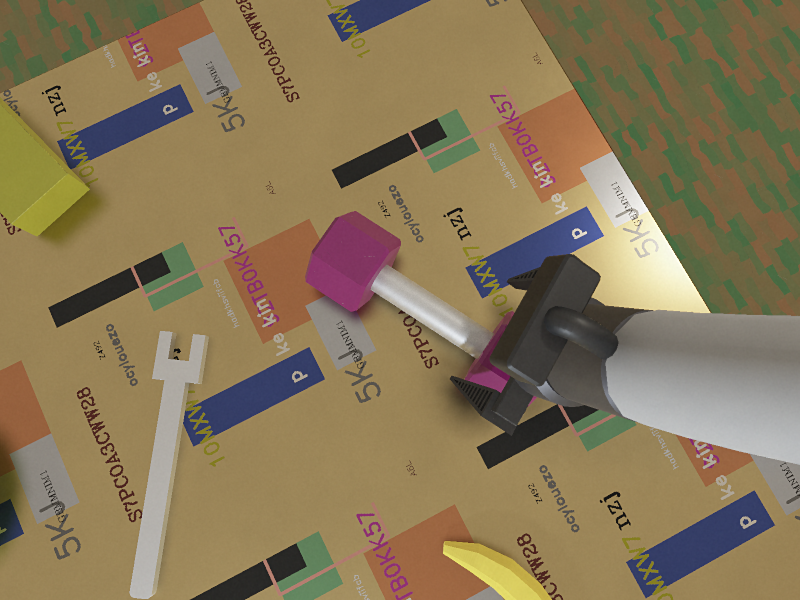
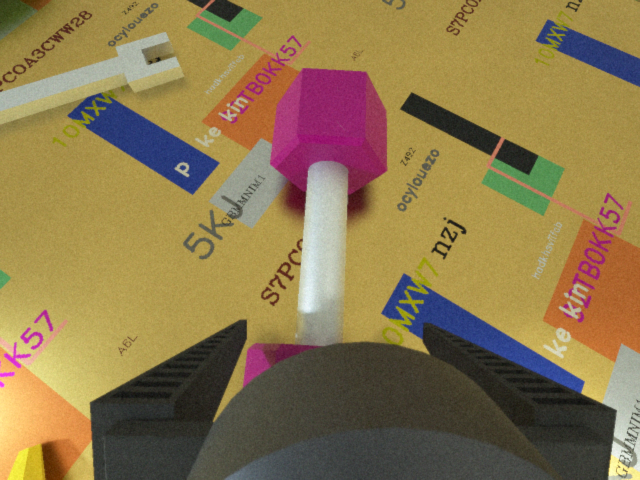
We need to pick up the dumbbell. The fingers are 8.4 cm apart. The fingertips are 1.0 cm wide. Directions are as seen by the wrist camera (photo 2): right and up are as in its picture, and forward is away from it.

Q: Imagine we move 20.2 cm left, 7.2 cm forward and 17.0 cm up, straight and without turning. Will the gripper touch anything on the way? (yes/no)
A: yes

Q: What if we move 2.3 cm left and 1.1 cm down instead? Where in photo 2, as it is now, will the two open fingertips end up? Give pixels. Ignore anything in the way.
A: (197, 352) and (374, 355)

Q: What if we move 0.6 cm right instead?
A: (259, 329) and (435, 332)
